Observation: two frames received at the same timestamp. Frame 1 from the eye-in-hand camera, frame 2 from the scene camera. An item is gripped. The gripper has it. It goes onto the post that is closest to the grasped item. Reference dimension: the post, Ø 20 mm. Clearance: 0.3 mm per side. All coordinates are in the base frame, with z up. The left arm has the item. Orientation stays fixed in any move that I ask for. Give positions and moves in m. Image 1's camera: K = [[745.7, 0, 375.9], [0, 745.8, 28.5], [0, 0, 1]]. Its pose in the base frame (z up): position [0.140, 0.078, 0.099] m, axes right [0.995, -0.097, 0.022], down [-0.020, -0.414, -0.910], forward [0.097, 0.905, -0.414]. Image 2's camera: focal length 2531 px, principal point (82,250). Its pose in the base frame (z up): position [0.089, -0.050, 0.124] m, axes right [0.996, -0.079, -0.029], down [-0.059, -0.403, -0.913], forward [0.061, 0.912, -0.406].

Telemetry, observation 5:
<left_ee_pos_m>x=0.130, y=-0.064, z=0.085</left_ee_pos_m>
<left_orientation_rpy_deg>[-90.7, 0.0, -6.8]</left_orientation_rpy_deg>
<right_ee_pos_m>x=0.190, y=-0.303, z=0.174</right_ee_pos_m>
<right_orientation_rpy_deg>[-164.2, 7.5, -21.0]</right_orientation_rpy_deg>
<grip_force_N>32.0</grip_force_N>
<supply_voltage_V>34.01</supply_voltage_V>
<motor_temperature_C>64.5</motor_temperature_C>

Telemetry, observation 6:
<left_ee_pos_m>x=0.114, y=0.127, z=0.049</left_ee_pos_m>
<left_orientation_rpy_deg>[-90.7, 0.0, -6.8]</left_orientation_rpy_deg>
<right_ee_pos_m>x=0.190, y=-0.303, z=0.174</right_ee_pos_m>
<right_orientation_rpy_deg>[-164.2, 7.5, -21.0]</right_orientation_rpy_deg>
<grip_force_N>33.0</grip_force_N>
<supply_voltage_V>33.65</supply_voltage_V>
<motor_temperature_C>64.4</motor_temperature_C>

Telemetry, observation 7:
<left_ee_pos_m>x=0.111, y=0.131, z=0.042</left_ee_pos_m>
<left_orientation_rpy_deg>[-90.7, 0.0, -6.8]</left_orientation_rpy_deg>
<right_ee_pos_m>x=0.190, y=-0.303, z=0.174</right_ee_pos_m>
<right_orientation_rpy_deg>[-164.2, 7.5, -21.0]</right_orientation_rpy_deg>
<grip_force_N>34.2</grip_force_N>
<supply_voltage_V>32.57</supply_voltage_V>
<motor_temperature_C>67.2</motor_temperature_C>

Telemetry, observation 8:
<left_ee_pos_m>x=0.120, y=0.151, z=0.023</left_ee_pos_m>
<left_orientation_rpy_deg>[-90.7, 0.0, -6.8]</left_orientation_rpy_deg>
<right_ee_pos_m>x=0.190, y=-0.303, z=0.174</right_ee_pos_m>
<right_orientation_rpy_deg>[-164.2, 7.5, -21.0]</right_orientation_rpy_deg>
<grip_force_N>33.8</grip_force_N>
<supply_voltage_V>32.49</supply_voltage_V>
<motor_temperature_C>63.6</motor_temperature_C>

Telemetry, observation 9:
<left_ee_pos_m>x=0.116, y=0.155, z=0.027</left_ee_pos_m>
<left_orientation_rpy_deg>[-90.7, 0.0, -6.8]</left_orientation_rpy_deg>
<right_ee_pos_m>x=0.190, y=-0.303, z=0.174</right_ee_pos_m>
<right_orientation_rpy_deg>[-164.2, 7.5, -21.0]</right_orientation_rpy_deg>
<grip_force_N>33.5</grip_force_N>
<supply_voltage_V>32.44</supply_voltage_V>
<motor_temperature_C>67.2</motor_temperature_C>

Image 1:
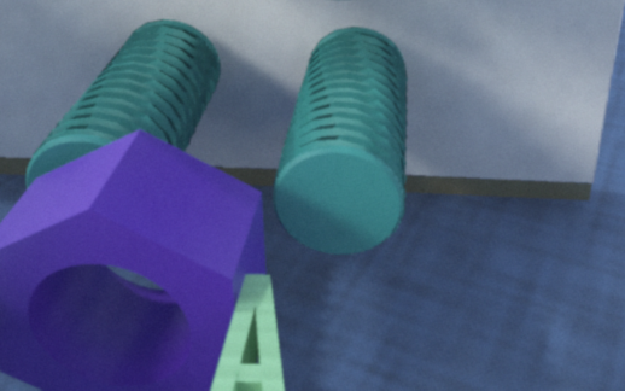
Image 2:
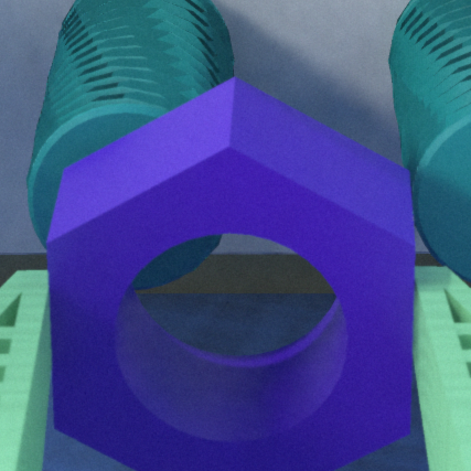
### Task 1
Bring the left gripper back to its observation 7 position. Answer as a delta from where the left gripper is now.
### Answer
x=-0.005, y=-0.024, z=0.015
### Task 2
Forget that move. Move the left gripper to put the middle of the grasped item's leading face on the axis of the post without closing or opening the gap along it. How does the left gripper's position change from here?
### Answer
x=-0.010, y=0.001, z=0.005
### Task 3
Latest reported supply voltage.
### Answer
32.44 V
